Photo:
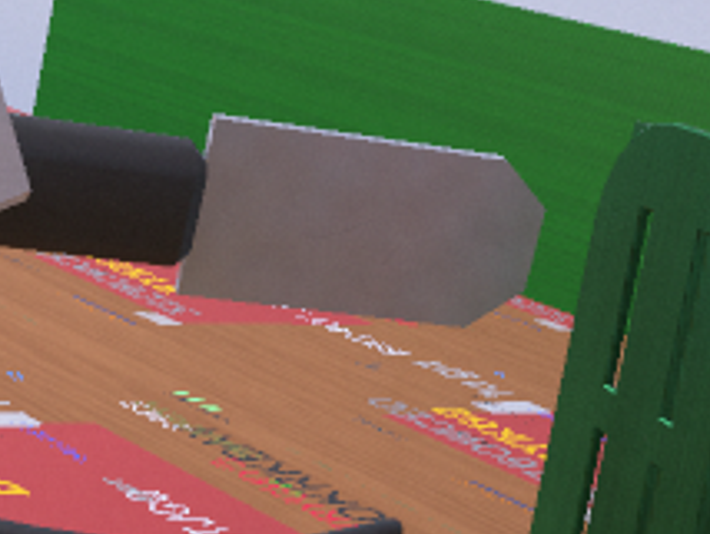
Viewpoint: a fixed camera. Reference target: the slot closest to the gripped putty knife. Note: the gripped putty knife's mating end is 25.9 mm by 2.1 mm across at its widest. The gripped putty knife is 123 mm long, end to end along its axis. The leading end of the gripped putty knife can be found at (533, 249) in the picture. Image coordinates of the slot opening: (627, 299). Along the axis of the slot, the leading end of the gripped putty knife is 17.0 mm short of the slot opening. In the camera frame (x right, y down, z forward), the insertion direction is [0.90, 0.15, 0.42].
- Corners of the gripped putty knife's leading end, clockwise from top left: (543, 206), (545, 209), (524, 291), (522, 288)
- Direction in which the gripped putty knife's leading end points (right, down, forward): [0.93, 0.15, 0.34]
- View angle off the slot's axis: 60 degrees
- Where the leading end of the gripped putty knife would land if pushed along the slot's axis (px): (634, 262)

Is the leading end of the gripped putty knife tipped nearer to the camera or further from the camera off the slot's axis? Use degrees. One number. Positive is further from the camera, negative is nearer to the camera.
-5

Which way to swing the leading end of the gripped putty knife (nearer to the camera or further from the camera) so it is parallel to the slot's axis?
Further

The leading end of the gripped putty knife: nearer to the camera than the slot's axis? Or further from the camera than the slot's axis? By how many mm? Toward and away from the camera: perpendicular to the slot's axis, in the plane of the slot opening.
0.7 mm nearer

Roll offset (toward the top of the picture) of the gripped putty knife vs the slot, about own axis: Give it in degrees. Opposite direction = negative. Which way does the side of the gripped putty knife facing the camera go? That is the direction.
-9

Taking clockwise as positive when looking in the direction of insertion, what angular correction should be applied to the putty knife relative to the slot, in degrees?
-9°
